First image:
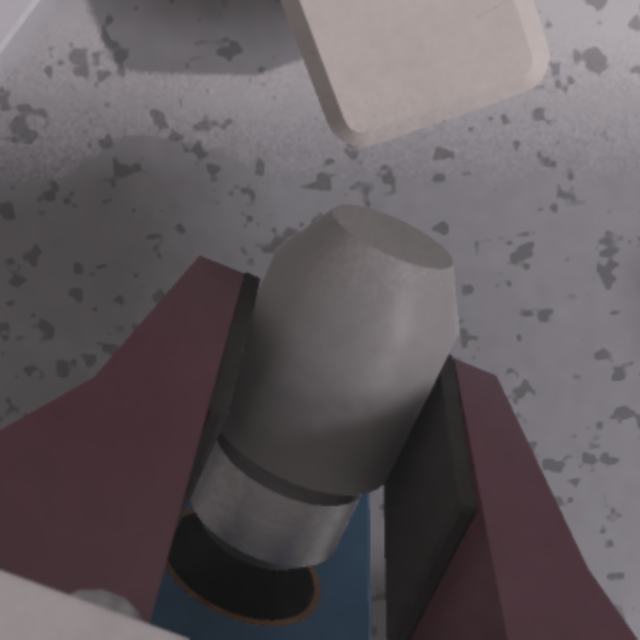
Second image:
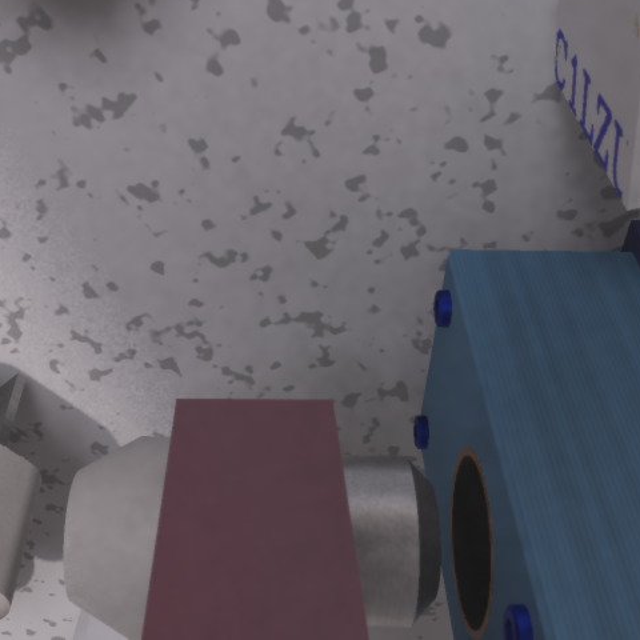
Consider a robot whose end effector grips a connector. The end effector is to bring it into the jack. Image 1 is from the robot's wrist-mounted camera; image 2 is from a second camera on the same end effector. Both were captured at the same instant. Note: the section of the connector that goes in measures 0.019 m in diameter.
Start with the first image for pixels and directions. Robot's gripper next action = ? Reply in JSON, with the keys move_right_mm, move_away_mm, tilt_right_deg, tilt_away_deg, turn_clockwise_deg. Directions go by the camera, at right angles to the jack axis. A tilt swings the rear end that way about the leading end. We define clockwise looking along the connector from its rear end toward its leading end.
{"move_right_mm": 0.0, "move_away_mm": 0.0, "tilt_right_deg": 0, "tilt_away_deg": 0, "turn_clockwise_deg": 0}
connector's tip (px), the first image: [255, 532]
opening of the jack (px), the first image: [240, 563]
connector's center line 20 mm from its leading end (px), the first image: [320, 391]
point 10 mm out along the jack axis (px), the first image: [272, 495]
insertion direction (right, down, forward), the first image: [-0.40, 0.88, 0.23]
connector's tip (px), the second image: [429, 540]
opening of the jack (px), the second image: [470, 541]
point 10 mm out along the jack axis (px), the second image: [382, 539]
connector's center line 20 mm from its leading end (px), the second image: [255, 537]
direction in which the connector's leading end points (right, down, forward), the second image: [1.00, 0.01, -0.01]
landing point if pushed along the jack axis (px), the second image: [470, 540]
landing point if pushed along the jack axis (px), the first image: [240, 563]
